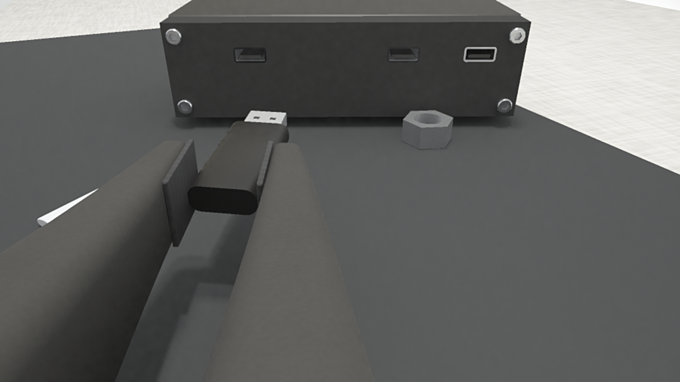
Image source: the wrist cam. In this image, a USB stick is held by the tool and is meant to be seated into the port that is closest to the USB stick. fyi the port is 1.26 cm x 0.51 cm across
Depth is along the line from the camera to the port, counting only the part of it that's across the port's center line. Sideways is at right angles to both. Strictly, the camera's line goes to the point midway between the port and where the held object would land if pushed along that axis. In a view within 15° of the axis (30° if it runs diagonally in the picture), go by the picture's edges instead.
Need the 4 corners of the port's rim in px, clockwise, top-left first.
(234, 49), (264, 49), (264, 61), (236, 61)

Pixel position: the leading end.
(268, 117)

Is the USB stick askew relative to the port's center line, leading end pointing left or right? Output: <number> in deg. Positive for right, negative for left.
5

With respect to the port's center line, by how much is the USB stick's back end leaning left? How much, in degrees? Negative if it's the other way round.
5

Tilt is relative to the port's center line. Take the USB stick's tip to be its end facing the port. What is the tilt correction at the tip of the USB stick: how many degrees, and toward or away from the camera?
4° away from the camera

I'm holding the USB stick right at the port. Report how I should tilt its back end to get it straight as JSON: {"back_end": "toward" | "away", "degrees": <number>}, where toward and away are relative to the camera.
{"back_end": "toward", "degrees": 4}

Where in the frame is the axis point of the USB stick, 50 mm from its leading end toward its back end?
(224, 197)

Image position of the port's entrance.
(249, 55)

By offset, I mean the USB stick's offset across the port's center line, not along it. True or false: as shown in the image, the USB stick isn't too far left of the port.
True

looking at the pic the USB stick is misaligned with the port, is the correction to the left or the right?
to the left

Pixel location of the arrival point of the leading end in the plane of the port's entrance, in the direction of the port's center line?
(284, 66)

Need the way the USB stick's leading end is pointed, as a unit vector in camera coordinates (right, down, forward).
[0.10, -0.52, 0.85]

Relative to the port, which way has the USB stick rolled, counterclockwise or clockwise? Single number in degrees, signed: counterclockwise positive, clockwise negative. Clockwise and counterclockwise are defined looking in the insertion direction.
-2

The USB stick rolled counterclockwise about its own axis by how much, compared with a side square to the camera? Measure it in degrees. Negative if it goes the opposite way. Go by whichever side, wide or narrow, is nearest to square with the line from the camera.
29
